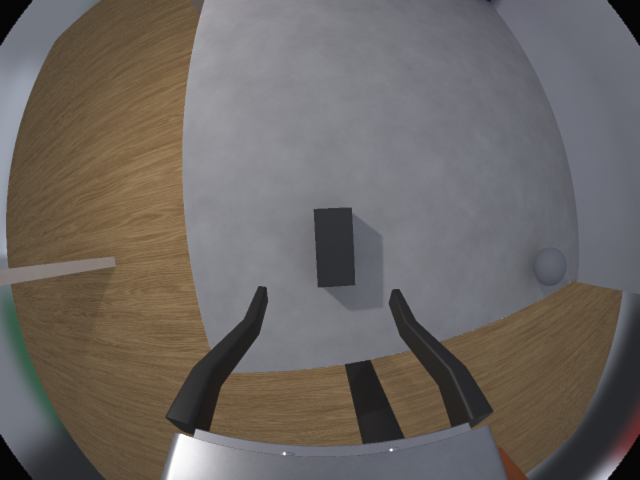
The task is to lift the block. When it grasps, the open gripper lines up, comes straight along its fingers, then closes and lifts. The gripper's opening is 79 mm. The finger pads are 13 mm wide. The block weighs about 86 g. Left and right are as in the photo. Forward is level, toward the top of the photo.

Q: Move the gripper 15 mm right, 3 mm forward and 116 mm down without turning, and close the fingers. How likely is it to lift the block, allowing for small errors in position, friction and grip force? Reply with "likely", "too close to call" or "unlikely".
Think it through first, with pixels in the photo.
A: Open fingertips: [301, 266] and [371, 267]
Their height above the table: 24 mm
Way in: clear.
The fingers overlap it by 5 mm from their tips.
Width at the pads: 43 mm
Once gripped, the pads press on it about 10° from head-on.
Weight: about 86 g
Center of mass: [333, 247]
The pads can hold that.
Answer: likely

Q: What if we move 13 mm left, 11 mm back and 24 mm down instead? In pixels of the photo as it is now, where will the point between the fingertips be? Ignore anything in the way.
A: [309, 302]

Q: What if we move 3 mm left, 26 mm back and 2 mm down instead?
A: [324, 333]

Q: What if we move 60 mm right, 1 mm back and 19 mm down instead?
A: [407, 289]

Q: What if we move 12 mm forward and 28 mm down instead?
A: [327, 272]
